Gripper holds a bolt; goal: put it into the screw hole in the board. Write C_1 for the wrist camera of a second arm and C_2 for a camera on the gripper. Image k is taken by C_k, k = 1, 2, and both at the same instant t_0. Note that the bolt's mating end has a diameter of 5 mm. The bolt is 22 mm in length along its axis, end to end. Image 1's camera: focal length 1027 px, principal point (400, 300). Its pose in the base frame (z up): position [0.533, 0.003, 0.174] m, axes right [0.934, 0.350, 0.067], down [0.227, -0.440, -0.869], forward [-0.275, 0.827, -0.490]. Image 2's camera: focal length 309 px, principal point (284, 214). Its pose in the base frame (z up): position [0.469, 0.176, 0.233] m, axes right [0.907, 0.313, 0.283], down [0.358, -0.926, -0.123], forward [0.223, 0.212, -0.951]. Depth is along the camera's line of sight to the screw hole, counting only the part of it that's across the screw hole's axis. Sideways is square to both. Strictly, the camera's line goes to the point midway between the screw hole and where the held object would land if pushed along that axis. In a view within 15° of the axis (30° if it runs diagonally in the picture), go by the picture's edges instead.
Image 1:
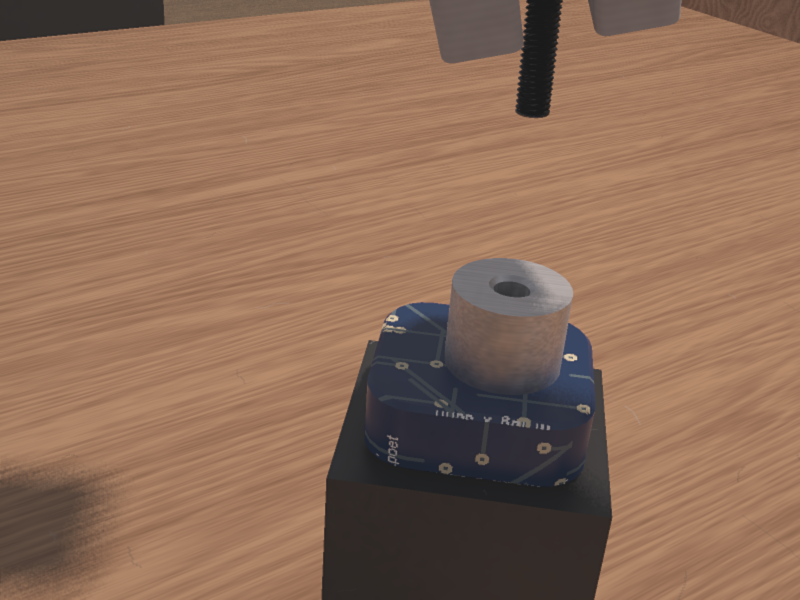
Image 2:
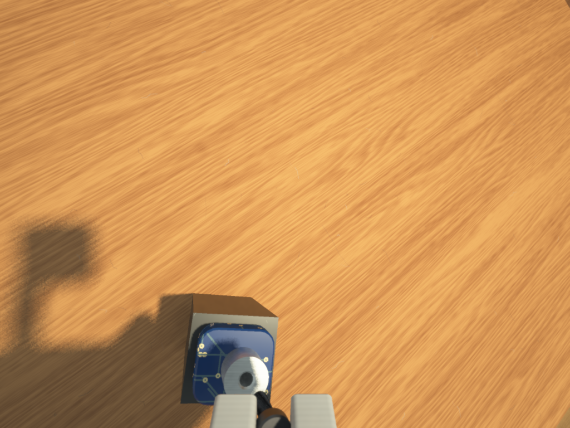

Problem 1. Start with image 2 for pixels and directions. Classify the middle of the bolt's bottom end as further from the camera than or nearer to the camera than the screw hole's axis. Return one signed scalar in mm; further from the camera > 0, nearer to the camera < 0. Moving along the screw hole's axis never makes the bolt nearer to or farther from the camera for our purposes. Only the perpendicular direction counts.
-3.5
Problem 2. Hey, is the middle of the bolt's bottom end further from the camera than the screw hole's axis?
no
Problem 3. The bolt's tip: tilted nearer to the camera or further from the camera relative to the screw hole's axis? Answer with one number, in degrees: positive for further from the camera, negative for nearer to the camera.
1
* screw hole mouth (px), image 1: (512, 285)
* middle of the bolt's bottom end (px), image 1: (532, 113)
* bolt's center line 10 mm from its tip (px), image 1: (540, 41)
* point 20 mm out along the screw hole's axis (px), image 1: (529, 160)
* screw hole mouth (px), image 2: (246, 380)
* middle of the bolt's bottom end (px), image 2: (259, 398)
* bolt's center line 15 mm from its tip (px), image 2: (269, 421)
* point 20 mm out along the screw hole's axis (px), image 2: (256, 403)
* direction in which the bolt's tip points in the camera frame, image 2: [-0.26, 0.14, 0.95]
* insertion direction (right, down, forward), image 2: [-0.28, 0.12, 0.95]
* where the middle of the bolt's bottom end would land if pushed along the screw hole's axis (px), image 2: (246, 370)
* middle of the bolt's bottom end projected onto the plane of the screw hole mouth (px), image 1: (510, 273)
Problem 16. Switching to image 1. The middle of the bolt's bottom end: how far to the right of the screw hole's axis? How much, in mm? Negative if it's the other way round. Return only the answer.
-0.6
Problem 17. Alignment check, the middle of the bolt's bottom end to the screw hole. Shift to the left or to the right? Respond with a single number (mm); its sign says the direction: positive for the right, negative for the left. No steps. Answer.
0.6
